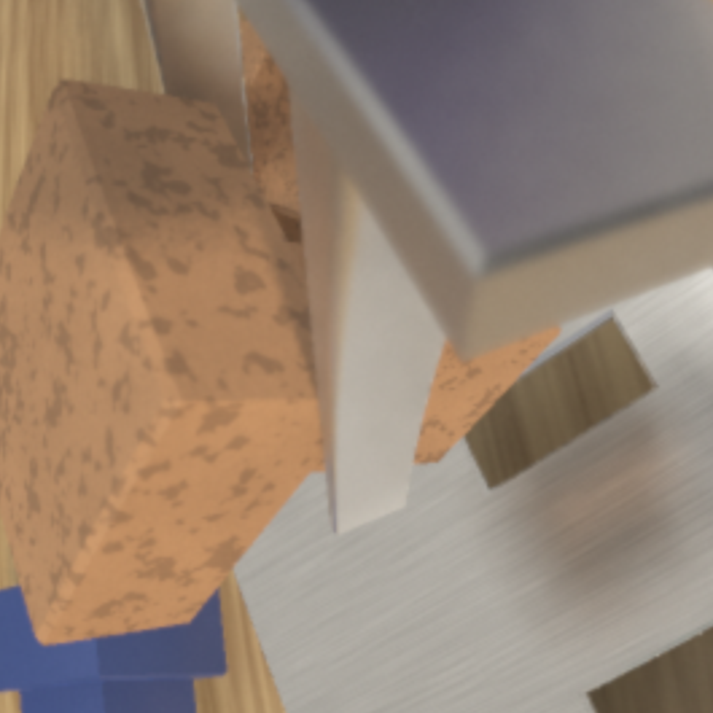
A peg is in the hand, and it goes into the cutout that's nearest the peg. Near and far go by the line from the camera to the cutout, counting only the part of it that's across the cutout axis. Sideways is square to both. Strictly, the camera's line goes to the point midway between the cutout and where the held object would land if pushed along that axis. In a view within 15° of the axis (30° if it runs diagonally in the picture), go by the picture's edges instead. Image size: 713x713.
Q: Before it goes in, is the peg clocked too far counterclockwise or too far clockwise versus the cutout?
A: counterclockwise
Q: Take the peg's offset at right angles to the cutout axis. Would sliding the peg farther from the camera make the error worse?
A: No
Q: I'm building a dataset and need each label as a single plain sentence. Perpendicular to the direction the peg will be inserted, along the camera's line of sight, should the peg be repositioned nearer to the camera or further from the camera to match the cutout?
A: It should be repositioned further from the camera.
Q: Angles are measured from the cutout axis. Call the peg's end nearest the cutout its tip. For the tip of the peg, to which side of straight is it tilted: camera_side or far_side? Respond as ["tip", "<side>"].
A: ["tip", "camera_side"]
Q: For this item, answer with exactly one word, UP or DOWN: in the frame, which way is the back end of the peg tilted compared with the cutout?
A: DOWN
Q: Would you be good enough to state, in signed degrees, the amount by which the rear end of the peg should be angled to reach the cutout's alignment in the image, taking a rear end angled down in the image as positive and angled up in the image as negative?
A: -19.2°
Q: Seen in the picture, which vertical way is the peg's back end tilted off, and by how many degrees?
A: Down, 19.2°
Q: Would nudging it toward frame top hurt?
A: No
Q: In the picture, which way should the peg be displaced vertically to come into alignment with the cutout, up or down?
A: Up
